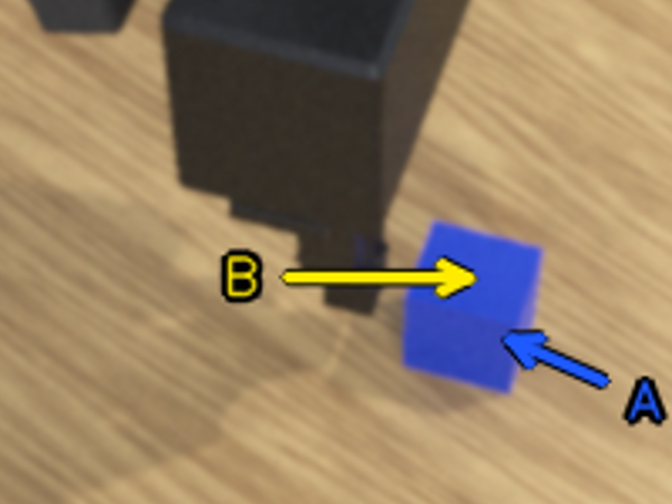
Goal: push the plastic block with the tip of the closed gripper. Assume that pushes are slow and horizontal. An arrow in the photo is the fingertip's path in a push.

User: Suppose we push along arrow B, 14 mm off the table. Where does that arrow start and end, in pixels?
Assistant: From (287, 277) to (468, 278)

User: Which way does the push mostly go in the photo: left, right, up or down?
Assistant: right

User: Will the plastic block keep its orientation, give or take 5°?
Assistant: No.
